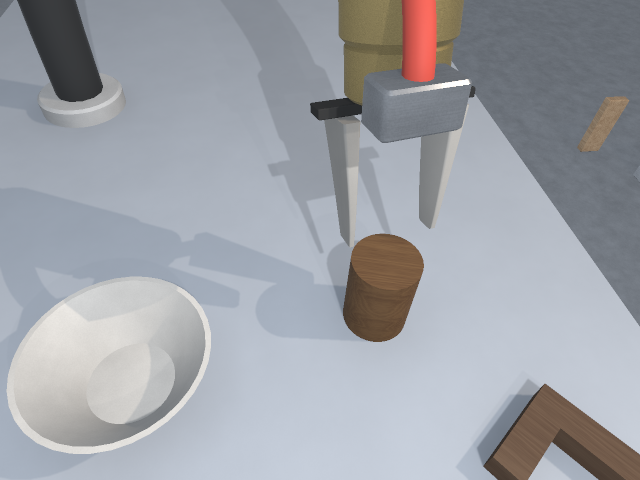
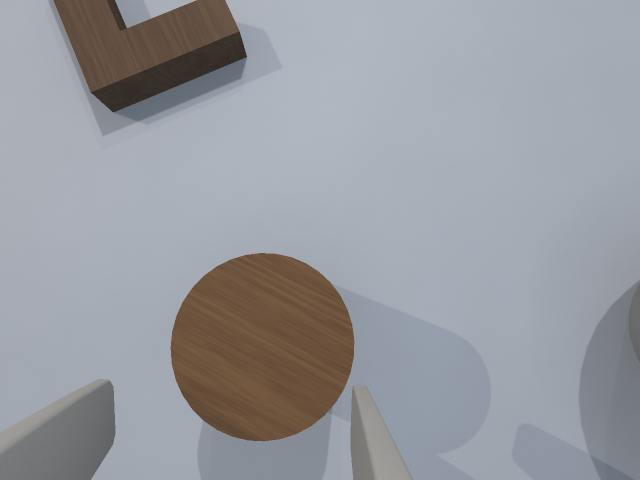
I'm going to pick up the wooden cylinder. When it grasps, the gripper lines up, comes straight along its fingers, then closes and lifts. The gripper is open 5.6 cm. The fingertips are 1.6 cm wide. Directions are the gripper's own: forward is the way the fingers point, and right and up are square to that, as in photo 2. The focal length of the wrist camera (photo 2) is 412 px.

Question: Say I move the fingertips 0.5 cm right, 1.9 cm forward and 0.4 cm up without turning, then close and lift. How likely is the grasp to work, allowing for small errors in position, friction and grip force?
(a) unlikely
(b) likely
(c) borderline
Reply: b

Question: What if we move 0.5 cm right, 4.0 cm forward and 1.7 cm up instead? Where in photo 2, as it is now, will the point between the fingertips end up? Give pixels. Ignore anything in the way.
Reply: (274, 298)

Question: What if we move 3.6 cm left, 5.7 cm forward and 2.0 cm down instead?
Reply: (170, 378)

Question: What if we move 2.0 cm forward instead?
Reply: (247, 374)

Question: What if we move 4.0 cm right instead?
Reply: (403, 416)

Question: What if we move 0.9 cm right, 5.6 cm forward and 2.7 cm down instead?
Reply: (287, 400)

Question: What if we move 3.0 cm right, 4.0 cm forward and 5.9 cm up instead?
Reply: (354, 171)

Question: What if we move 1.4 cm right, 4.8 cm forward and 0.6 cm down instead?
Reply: (299, 356)
